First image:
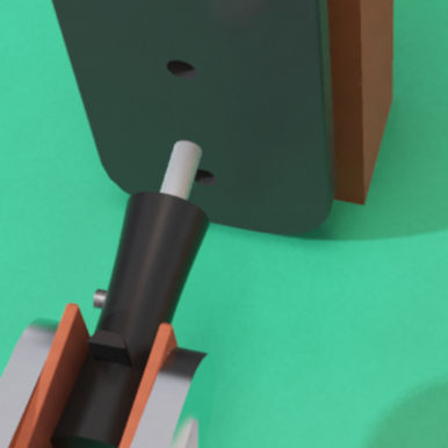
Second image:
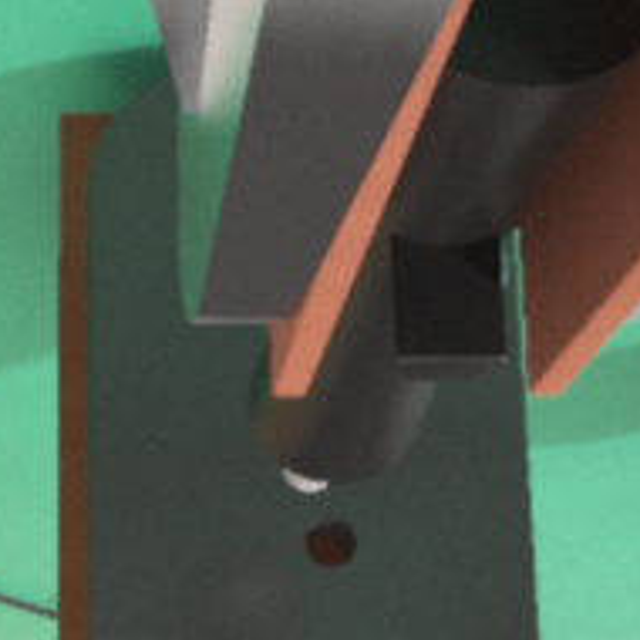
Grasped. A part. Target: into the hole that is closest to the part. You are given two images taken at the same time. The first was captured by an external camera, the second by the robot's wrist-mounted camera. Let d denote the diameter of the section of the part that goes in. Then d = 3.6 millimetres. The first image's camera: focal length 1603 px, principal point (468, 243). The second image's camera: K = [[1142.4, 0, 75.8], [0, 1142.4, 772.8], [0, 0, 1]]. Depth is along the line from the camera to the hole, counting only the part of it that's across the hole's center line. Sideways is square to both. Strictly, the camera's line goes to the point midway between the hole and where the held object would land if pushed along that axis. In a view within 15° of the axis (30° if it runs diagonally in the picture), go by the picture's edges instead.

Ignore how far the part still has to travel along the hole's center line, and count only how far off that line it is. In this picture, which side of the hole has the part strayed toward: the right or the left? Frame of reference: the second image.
It has strayed toward the left.
